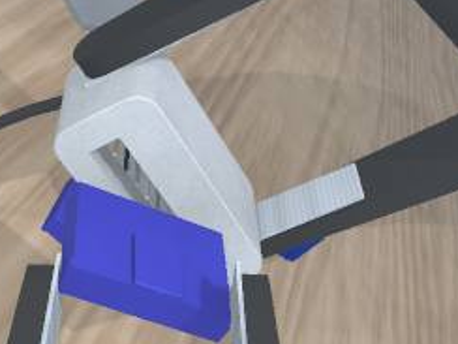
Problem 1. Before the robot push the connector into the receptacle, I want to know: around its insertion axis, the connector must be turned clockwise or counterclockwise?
Clockwise
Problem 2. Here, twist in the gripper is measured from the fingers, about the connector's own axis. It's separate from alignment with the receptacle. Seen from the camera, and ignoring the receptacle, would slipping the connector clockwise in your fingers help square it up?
No
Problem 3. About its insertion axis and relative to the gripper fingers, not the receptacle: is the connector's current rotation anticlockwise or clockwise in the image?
clockwise
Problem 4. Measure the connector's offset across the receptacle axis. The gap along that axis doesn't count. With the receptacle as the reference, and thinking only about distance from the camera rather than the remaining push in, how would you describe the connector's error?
Further from the camera than the target
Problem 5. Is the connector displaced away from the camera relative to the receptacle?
Yes
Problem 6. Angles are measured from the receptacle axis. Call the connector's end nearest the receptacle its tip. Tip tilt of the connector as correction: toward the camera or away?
As correction, the tip should be tilted 3° away from the camera.
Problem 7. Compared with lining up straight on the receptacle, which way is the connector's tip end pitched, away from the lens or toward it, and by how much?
Toward the lens, 3°
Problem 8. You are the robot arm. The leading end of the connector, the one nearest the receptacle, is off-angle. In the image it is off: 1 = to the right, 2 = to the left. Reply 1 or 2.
2
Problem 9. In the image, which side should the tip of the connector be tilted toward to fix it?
Right
